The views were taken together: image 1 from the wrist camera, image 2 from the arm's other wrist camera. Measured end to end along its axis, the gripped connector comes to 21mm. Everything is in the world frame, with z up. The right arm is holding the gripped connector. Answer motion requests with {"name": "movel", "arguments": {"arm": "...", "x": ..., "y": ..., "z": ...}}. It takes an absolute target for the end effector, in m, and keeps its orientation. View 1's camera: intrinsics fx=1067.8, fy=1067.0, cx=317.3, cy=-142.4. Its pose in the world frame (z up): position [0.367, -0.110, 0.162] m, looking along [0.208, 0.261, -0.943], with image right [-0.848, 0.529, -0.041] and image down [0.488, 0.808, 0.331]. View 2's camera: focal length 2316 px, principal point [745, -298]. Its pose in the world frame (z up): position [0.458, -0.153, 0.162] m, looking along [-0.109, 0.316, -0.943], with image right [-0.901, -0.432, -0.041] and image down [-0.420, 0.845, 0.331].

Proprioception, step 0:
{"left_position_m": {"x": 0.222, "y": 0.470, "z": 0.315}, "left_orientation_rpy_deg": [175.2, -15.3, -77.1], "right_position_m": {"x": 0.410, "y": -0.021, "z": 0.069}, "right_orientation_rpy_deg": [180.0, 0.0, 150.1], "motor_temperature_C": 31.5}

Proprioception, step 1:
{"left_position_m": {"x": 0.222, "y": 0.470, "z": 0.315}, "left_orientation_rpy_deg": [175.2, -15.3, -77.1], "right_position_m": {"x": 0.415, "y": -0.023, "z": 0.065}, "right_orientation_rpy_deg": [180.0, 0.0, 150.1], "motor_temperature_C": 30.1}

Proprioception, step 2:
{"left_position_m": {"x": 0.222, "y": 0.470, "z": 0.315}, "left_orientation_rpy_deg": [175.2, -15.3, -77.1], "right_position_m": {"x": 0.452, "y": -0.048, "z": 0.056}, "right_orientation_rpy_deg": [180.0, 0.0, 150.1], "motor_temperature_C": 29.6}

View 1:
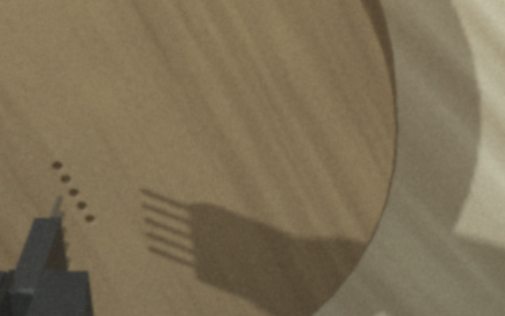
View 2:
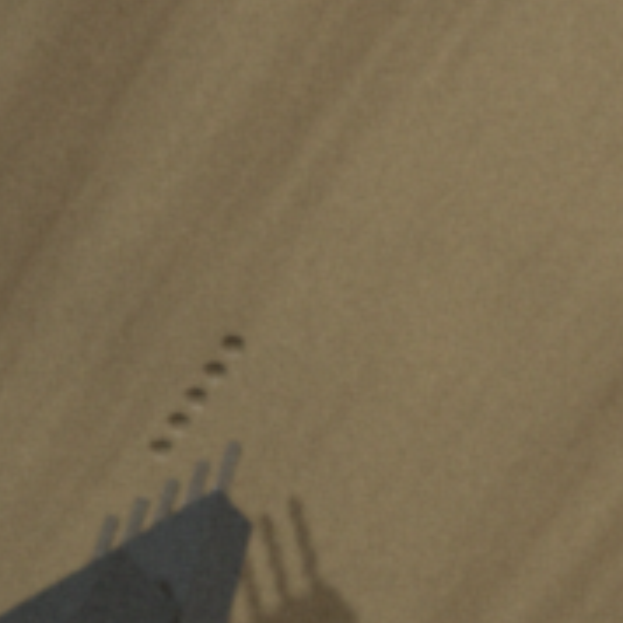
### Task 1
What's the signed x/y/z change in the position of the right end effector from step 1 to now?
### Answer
{"x": 0.037, "y": -0.025, "z": -0.009}
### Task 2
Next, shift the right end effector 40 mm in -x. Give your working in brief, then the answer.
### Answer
Now at {"x": 0.452, "y": -0.048, "z": 0.056}
Move by {"x": -0.040, "y": 0.000, "z": 0.000}
x: 0.452 - 0.040 = 0.412
y: -0.048 + 0.000 = -0.048
z: 0.056 + 0.000 = 0.056
Answer: {"name": "movel", "arguments": {"arm": "right", "x": 0.412, "y": -0.048, "z": 0.056}}
